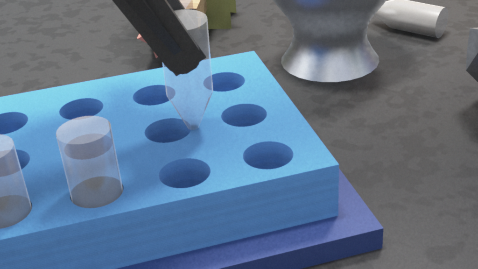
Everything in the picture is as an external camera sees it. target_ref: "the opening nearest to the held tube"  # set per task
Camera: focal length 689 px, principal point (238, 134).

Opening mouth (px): (167, 130)
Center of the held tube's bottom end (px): (193, 126)
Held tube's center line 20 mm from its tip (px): (188, 78)
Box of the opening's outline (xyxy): [144, 118, 191, 142]
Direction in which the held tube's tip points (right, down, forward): [0.05, 0.83, 0.56]

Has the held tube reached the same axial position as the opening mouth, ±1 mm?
Yes
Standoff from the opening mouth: 0.0002 m
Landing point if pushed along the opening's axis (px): (193, 127)
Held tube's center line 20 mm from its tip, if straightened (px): (187, 77)
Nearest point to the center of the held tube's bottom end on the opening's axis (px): (167, 129)

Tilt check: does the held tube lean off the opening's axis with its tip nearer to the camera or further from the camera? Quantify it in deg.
3 degrees further

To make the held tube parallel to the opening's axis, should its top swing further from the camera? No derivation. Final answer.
Yes
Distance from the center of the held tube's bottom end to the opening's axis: 0.0093 m
